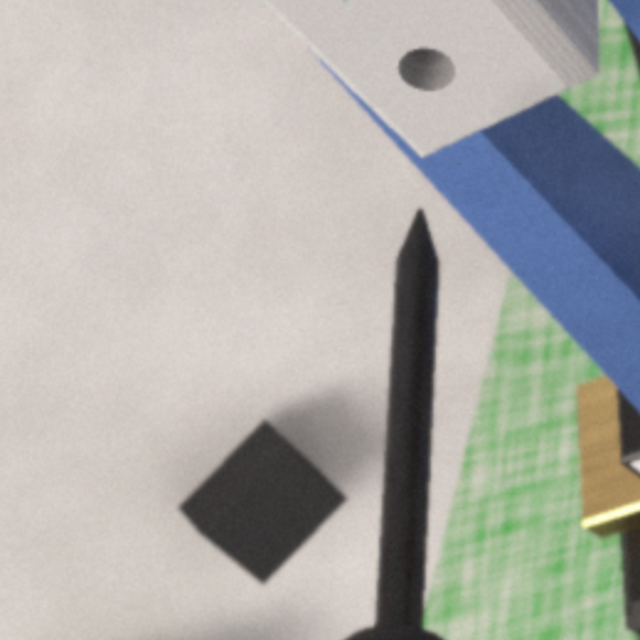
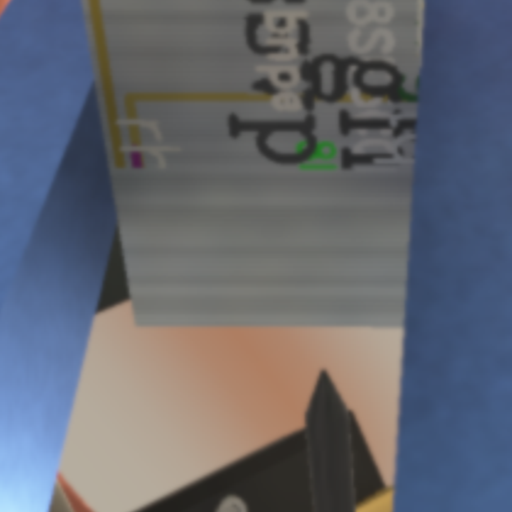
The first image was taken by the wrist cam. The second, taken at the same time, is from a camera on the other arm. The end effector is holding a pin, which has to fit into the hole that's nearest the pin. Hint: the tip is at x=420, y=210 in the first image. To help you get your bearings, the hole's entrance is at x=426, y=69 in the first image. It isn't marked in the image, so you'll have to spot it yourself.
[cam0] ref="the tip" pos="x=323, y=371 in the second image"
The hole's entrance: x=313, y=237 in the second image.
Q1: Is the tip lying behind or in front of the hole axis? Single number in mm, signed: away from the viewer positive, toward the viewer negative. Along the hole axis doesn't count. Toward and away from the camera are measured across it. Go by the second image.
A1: 0.0

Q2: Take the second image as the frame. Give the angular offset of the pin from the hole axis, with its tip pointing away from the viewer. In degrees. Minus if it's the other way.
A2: 0

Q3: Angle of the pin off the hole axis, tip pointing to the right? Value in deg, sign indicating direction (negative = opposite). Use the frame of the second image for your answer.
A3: 0
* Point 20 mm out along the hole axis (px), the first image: x=418, y=264
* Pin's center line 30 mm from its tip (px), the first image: x=403, y=539
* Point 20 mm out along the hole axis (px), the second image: x=326, y=416
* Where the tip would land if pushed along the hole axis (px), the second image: x=314, y=237
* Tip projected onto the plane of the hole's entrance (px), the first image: x=426, y=69
